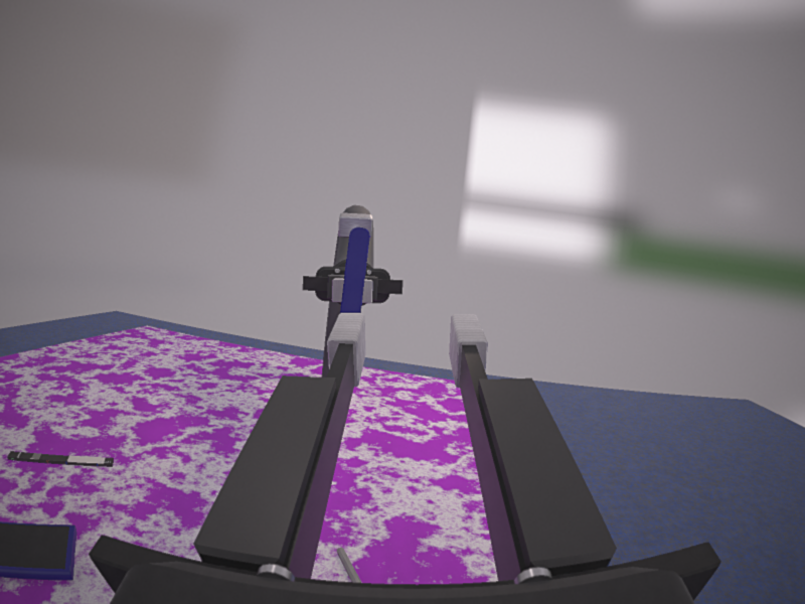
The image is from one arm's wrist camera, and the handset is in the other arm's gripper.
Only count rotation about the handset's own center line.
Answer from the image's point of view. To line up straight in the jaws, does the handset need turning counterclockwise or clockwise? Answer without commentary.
Counterclockwise
